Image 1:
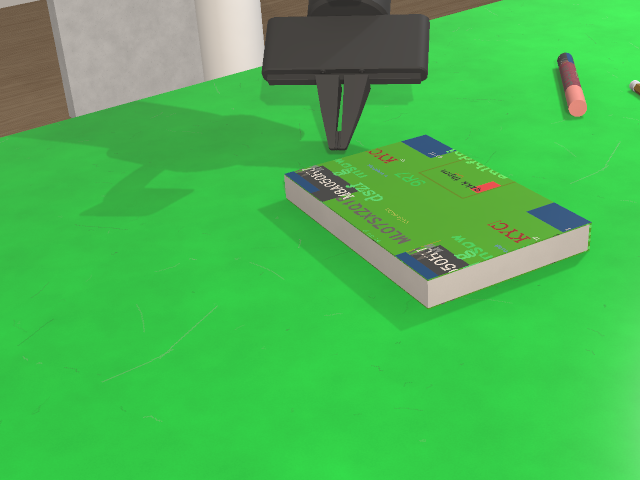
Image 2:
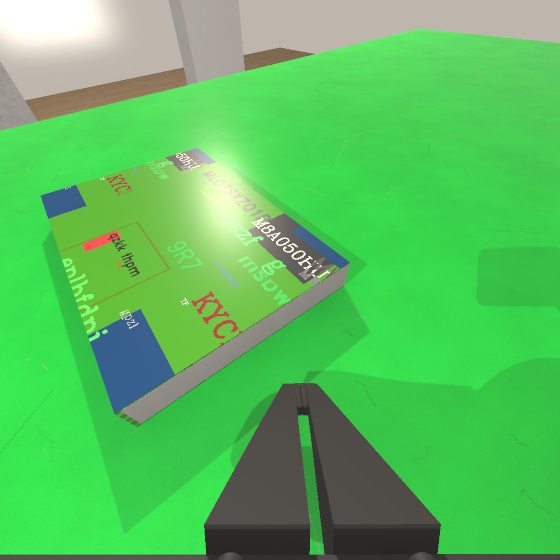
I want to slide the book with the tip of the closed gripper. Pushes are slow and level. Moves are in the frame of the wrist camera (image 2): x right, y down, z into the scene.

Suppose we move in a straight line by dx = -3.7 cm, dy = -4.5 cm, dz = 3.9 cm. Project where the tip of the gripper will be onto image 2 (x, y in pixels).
(232, 284)

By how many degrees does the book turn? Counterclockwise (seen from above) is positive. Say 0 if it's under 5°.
0

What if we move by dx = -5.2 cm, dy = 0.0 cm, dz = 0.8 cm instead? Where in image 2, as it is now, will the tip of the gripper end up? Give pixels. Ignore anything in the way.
(187, 380)

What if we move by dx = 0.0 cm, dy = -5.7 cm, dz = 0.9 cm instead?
(299, 258)
